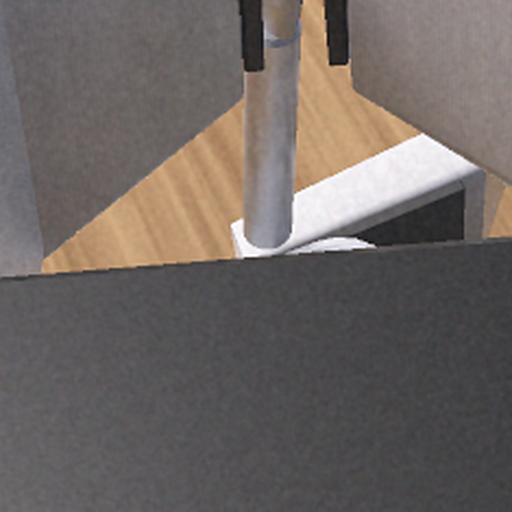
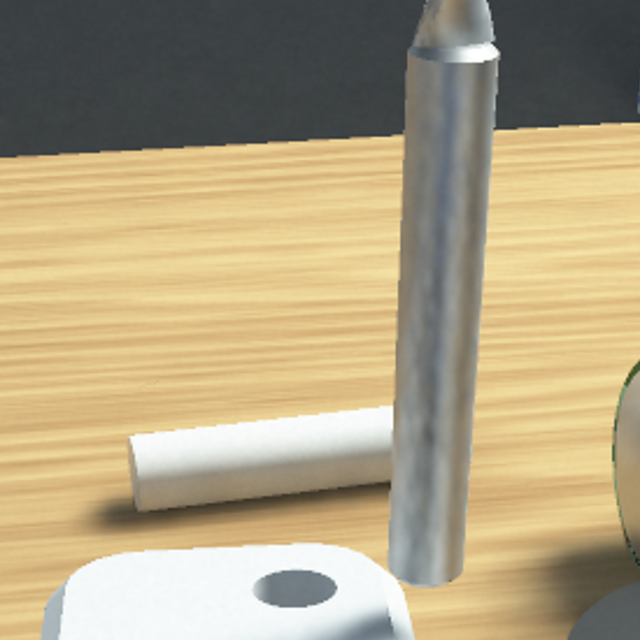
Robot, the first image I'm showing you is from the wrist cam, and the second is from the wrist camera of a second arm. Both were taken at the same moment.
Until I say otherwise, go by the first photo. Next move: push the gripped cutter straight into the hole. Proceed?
No. Swing the gripped cutter's back end 2.1° closer to the camera, pivoting on its leading end. Shift the gripped cutter 1.8 mm left and 9.7 mm closer to the camera. Then push it straight in.
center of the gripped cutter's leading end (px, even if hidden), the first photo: x=267, y=230
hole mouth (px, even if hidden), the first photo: x=253, y=335
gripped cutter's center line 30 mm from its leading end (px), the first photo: x=272, y=45
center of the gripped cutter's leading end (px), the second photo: x=425, y=573
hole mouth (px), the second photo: x=294, y=588
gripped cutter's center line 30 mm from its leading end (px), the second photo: x=450, y=105
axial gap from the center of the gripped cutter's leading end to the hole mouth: 3.1 mm
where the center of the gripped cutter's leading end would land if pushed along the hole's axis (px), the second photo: x=424, y=613
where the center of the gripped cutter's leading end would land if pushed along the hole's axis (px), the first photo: x=267, y=245
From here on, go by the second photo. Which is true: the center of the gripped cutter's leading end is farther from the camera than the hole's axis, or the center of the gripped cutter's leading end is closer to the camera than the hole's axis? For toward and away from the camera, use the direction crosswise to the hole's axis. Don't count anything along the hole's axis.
closer
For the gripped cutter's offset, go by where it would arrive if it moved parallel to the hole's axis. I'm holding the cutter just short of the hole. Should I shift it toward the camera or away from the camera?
I should shift it away from the camera.
